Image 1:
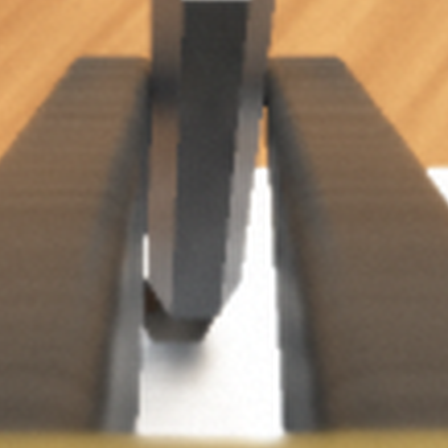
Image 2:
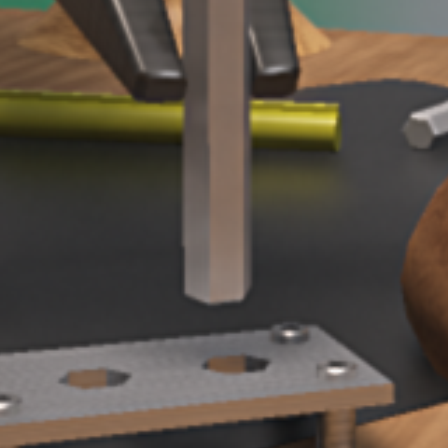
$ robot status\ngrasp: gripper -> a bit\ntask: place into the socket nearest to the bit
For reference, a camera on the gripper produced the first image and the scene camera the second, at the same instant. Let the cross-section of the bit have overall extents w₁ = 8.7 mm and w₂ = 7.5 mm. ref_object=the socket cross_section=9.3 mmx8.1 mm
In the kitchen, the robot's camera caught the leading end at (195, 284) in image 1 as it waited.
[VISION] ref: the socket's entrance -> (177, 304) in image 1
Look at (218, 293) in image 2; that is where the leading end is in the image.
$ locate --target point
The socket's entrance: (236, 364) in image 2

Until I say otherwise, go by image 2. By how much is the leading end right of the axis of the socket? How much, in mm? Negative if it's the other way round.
-2.3
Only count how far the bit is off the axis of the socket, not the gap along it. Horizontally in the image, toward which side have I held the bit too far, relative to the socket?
The left.
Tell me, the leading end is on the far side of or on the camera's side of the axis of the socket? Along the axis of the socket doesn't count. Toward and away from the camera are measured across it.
far side
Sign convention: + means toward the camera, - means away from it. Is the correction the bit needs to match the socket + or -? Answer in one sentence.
The correction is +.
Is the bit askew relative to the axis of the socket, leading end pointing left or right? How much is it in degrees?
0 degrees
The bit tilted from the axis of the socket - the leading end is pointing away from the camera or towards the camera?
away
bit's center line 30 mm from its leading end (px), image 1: (208, 76)
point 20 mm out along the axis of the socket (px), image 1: (172, 212)
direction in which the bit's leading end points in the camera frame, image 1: [-0.05, 0.61, 0.79]
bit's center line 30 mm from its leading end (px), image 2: (217, 68)
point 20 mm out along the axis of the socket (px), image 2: (236, 212)
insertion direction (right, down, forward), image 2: [-0.05, 0.98, 0.20]
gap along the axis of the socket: 9.1 mm
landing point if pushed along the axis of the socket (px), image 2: (218, 361)
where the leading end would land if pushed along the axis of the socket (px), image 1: (196, 322)
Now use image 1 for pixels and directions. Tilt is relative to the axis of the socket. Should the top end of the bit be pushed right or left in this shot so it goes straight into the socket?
Left.
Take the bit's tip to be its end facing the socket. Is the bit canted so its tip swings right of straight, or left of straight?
Left
